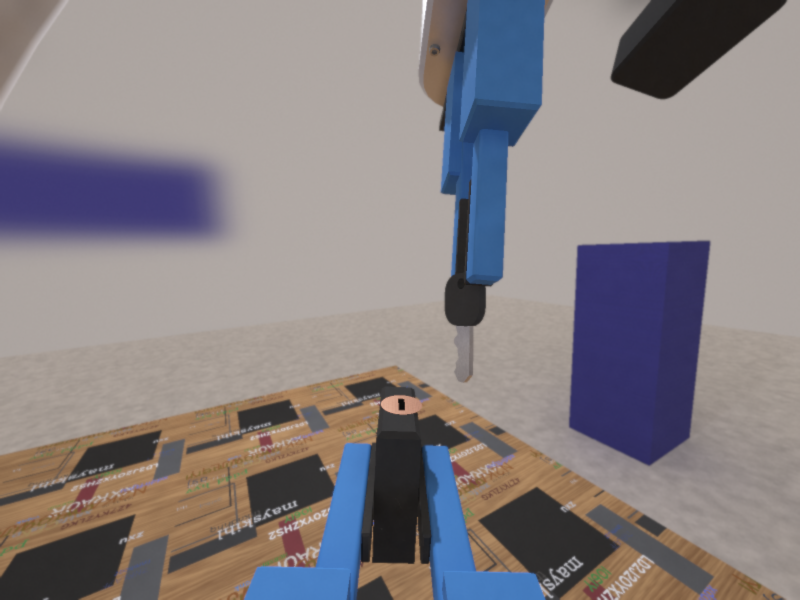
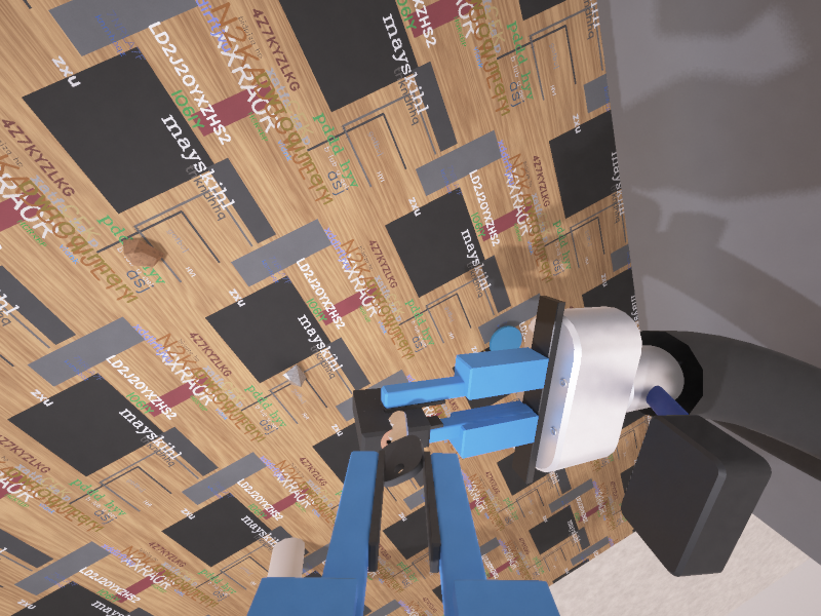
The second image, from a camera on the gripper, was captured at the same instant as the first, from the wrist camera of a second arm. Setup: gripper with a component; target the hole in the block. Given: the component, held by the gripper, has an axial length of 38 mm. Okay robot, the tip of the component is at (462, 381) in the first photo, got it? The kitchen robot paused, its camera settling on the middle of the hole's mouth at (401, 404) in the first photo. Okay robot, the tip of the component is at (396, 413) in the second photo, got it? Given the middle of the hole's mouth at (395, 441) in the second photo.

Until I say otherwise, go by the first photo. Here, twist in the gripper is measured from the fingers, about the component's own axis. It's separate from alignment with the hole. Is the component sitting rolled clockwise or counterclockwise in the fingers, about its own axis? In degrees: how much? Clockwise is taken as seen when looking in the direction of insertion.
Counterclockwise, 28 degrees

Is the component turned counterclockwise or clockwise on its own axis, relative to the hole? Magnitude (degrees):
Counterclockwise, 28 degrees

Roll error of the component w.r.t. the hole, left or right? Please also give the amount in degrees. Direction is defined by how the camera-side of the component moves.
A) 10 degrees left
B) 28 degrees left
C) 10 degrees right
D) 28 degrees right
D

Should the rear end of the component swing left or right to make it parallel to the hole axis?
Right

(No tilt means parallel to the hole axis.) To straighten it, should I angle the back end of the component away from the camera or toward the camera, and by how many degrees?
Toward the camera, 10 degrees

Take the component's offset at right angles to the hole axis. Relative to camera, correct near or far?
Near

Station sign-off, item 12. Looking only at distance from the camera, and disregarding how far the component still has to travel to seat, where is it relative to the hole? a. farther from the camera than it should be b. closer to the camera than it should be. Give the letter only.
a
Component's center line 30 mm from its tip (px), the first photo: (463, 296)
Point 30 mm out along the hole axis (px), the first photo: (405, 320)
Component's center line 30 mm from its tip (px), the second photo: (400, 461)
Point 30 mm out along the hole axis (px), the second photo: (411, 487)
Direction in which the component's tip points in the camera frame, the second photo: [-0.08, -0.29, 0.95]
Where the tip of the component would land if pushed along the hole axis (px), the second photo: (392, 403)
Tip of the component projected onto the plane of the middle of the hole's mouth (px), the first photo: (461, 403)
